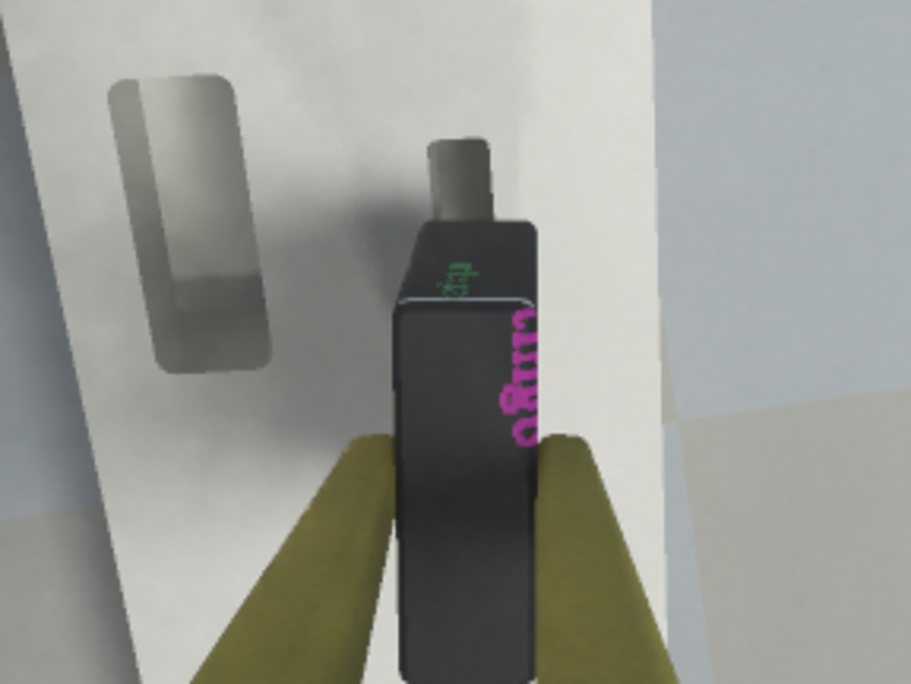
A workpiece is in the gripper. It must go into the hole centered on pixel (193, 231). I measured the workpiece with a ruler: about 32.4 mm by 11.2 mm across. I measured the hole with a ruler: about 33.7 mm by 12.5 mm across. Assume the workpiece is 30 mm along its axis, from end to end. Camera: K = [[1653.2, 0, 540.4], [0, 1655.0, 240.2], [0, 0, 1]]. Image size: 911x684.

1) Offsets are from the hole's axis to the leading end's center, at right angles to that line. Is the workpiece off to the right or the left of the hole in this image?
The right
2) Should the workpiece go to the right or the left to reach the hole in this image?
The left
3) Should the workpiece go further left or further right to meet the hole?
left
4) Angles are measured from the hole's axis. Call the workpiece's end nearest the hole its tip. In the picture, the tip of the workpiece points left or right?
right
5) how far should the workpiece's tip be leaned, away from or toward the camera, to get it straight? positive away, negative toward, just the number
-13.0°
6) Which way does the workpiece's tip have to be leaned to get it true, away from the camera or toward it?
Toward
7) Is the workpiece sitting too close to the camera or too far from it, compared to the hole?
Too far
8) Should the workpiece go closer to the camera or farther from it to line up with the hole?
Closer
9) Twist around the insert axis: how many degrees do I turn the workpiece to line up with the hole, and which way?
3.3°, counterclockwise
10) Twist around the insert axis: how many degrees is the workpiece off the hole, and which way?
3.3°, clockwise
